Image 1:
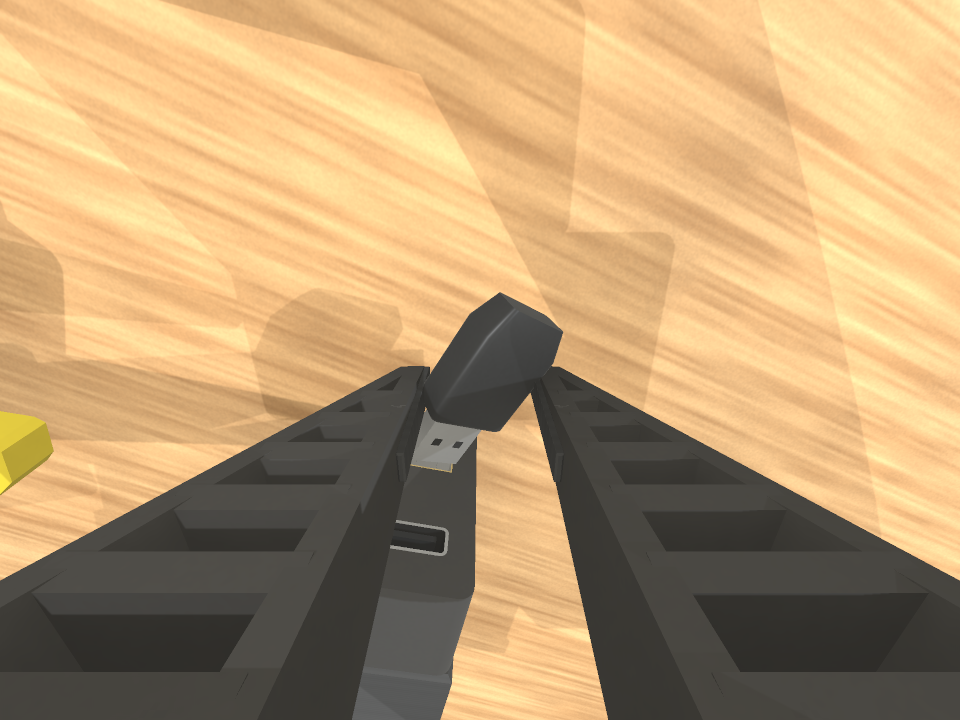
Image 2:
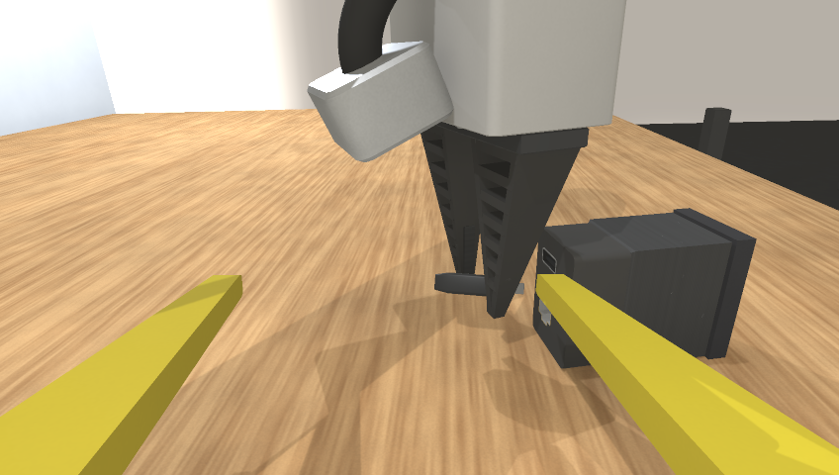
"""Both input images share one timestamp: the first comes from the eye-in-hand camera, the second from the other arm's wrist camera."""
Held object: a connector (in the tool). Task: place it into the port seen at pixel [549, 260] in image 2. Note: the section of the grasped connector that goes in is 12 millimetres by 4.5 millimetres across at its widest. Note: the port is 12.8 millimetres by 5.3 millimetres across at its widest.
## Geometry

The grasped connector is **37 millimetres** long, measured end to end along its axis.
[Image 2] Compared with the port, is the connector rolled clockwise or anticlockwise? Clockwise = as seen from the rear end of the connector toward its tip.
Anticlockwise

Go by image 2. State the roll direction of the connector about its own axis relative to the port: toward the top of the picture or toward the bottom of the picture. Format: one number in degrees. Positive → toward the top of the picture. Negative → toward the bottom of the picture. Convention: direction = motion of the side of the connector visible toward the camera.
29.0

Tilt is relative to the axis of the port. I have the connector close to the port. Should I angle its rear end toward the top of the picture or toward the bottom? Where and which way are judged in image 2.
Bottom

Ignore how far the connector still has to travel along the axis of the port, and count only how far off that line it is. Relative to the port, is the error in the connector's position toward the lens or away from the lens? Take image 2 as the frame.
Away from the lens

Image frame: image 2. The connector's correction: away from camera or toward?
Toward the camera.

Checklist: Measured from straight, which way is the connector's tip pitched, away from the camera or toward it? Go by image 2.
The tip is pitched 18.0° toward the camera.

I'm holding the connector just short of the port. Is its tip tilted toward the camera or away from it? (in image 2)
Toward the camera.

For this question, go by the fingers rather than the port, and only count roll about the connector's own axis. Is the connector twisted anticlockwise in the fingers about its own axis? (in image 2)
Yes

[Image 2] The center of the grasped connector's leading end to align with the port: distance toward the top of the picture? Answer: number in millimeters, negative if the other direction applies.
11

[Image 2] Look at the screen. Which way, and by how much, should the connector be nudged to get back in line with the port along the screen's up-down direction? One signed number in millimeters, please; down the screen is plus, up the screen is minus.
-11 mm

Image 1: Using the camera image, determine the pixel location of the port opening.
(411, 536)

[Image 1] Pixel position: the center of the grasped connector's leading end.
(429, 454)

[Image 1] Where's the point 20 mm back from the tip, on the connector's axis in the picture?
(481, 383)

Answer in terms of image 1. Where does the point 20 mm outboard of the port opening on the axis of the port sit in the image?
(428, 451)

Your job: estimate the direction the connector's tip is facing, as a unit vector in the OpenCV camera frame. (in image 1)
[-0.54, 0.77, 0.33]

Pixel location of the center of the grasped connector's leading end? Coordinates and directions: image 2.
(523, 288)

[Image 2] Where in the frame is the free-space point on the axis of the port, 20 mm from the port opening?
(501, 264)

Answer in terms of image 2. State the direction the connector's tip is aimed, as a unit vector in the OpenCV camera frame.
[0.98, 0.06, -0.21]

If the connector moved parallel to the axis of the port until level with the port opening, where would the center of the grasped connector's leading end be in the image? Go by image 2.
(546, 286)

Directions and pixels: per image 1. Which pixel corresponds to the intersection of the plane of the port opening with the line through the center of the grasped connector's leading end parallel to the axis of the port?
(422, 490)
